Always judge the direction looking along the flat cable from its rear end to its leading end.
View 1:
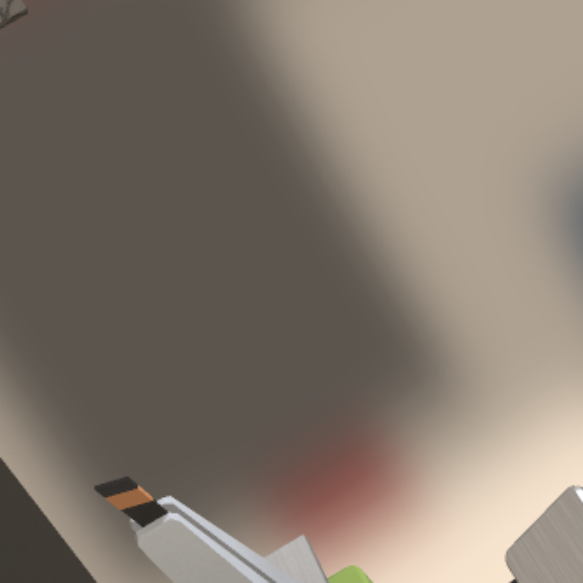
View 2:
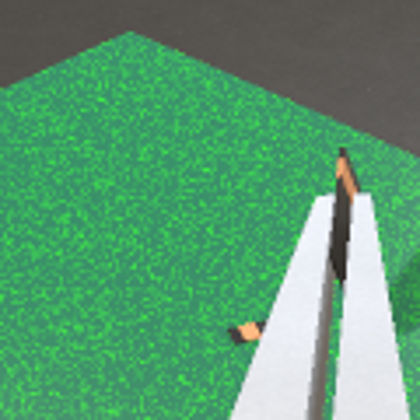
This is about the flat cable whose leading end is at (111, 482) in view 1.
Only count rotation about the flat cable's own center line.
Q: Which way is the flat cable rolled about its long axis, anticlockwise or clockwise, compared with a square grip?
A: Anticlockwise
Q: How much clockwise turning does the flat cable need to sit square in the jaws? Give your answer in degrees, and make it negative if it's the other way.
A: 18
